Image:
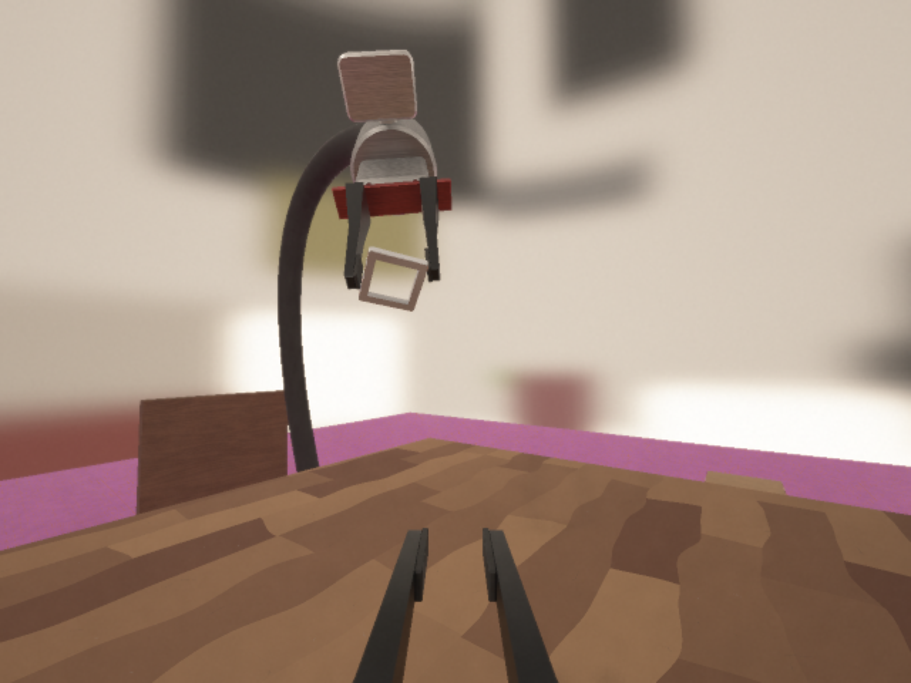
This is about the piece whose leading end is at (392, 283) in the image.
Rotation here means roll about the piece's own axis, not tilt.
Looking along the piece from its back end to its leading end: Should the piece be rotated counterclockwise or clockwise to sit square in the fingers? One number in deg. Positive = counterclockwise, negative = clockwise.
-22

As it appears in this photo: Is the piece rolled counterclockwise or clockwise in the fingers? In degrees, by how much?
clockwise, 22°

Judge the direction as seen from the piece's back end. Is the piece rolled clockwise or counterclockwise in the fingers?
counterclockwise

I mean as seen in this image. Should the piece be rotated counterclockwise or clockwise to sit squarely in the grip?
counterclockwise
